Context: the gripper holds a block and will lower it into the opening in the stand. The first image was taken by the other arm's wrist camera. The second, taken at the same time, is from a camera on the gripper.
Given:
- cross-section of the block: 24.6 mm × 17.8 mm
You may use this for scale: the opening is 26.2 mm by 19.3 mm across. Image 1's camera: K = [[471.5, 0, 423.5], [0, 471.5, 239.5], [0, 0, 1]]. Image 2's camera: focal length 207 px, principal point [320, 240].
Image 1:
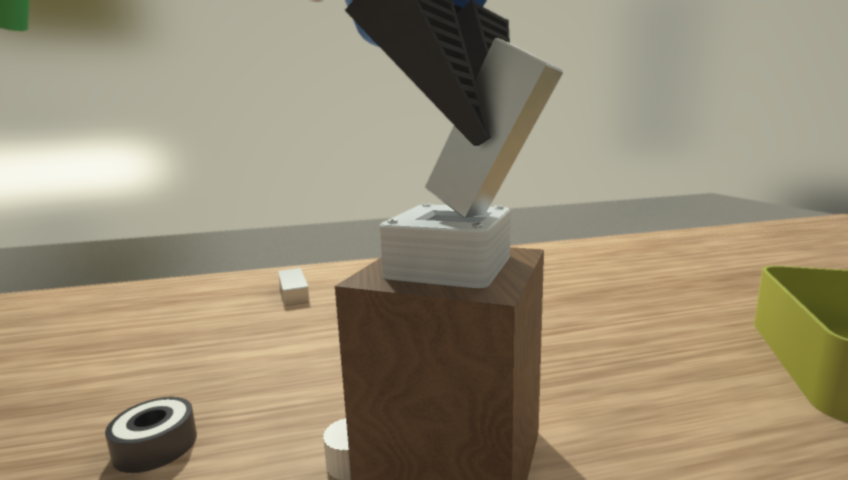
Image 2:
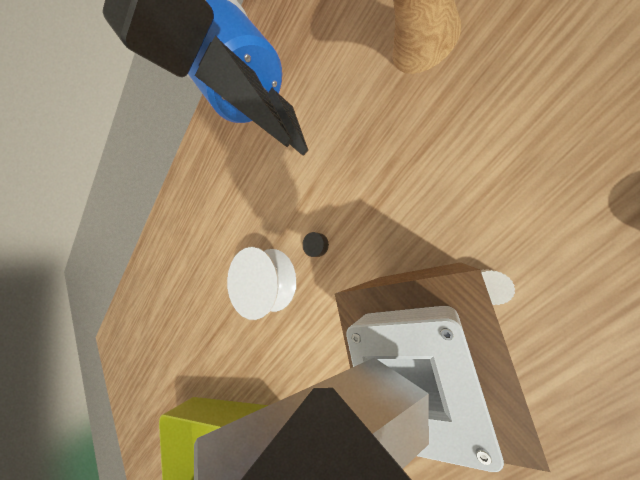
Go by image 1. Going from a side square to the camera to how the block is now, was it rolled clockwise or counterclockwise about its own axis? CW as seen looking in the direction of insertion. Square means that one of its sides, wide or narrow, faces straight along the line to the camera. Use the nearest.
Clockwise

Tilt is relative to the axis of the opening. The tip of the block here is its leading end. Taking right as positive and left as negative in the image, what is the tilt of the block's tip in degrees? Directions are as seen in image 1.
-26.4°

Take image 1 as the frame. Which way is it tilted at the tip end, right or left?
left

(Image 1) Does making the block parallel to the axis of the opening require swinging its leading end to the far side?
No

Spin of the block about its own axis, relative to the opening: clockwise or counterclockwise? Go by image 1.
Clockwise

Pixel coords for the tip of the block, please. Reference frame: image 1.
[454, 202]

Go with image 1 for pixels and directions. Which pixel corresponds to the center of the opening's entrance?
[454, 215]

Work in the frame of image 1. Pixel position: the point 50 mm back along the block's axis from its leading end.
[507, 99]

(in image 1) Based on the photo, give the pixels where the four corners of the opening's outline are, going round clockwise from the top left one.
[420, 219], [435, 210], [487, 213], [476, 221]

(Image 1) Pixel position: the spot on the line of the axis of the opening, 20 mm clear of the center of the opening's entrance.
[453, 172]

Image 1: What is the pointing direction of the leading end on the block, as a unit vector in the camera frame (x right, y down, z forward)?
[-0.40, 0.81, 0.43]

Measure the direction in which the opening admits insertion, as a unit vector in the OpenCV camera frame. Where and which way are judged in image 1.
[0.03, 0.97, 0.25]

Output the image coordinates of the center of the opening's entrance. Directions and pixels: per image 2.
[402, 385]

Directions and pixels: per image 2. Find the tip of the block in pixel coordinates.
[399, 394]

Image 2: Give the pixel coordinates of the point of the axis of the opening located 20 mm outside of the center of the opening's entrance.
[392, 418]

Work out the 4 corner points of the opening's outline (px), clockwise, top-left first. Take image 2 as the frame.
[367, 360], [429, 361], [444, 415], [377, 407]

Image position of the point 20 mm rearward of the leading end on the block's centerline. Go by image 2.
[361, 419]

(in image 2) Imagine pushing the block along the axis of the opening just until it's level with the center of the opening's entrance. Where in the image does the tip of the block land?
[402, 385]

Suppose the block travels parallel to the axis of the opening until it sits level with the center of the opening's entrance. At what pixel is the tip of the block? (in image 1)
[454, 215]
